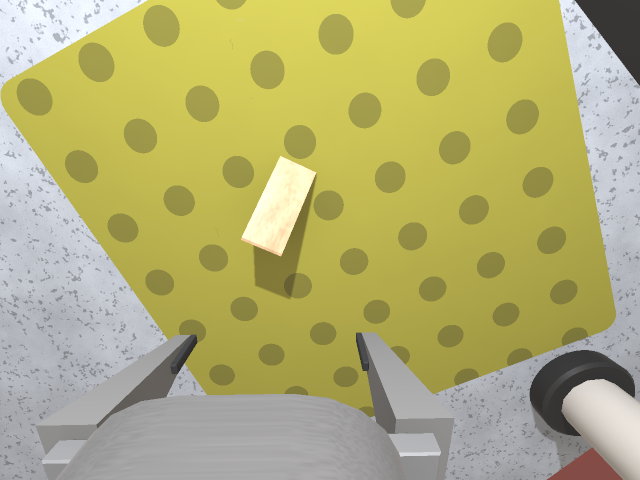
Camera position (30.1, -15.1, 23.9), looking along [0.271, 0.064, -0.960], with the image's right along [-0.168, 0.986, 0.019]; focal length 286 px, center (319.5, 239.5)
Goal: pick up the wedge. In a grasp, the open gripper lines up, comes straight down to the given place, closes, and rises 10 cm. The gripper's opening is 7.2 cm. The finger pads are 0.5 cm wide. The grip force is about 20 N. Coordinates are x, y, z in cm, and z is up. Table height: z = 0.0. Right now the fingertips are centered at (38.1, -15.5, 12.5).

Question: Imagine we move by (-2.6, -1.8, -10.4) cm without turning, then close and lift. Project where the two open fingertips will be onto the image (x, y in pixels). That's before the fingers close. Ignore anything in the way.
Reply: (227, 225) and (320, 224)

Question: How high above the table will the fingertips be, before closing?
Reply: 2.1 cm

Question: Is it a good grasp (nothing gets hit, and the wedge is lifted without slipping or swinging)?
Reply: Yes

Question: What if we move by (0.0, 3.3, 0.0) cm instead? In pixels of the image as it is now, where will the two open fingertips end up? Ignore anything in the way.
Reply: (269, 347) and (424, 345)

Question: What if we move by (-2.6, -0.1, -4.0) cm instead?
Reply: (225, 255) and (353, 254)

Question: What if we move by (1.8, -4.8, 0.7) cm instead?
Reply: (78, 368) and (243, 365)

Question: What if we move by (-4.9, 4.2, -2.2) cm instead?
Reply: (307, 238) and (453, 237)

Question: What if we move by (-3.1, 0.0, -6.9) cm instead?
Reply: (241, 234) and (350, 233)

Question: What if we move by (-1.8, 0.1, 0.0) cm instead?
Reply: (202, 303) and (366, 301)

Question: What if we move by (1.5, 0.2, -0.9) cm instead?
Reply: (206, 353) and (350, 351)

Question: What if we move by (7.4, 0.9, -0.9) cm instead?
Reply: (213, 444) and (343, 441)
